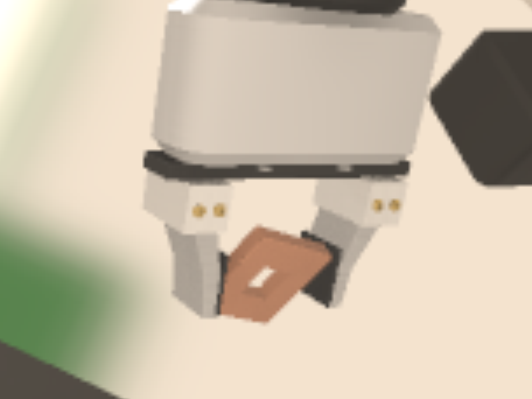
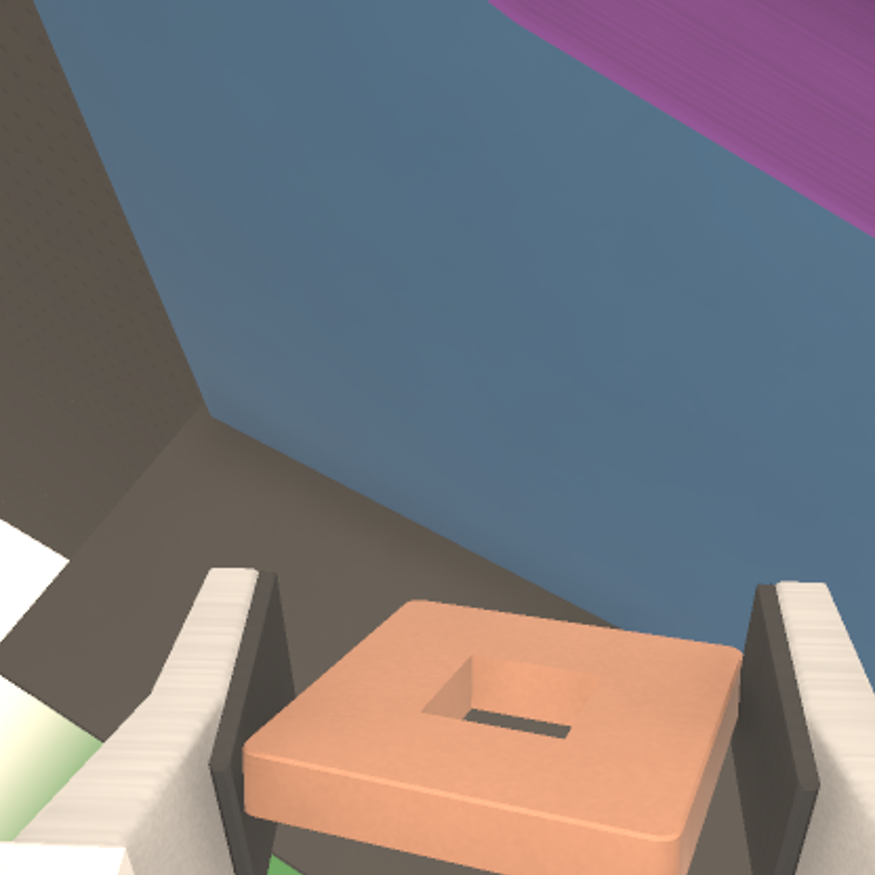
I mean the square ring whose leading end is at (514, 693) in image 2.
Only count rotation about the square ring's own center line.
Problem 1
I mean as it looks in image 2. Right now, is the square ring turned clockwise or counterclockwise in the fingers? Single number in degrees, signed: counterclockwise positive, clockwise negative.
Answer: -18
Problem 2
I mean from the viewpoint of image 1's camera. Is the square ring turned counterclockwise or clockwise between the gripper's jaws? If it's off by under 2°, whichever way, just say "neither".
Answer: Clockwise
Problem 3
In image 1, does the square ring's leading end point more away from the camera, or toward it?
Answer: Toward
